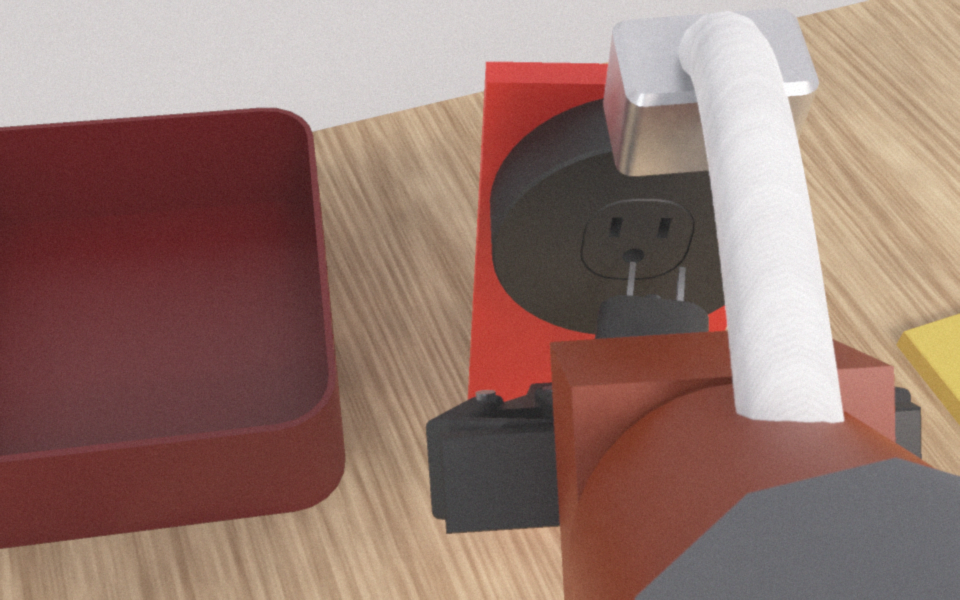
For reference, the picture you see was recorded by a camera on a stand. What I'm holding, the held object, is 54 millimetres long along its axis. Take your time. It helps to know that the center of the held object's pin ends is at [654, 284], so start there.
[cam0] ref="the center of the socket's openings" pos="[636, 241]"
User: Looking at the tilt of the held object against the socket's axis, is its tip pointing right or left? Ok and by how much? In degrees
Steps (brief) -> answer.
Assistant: Tip at [654, 284]
10 mm back along its center line: [652, 313]
If it were straight, that would be at [659, 313]
The difference has a component of 7.2 px left
At about 3.91 px/mm, that's 7.2 / 3.91 = 1.8 mm
Its rear end leans asin(1.8 / 10) = 10° that way, so its tip points right
Answer: 10 deg right

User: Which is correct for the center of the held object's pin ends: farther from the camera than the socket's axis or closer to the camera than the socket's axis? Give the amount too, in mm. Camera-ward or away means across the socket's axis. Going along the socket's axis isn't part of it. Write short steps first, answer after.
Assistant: Tip at [654, 284], socket at [636, 241]
Gap along the axis ≈ 8.2 mm
Pushed straight in, it lands at [651, 261]
Its miss has a component of 22.1 px farther from the camera
Scale that way ≈ 2.46 px/mm
Offset = 22.1 / 2.46 = 9.0 mm
Answer: 9.0 mm farther

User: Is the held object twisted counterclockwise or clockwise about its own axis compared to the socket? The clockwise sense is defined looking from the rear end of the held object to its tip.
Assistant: Counterclockwise

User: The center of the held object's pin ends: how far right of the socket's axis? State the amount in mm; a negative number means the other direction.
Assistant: +2.8

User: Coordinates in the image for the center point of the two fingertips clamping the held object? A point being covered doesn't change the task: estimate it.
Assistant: [639, 411]

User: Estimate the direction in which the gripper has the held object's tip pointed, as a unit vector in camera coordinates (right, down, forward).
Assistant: [0.17, -0.76, 0.62]
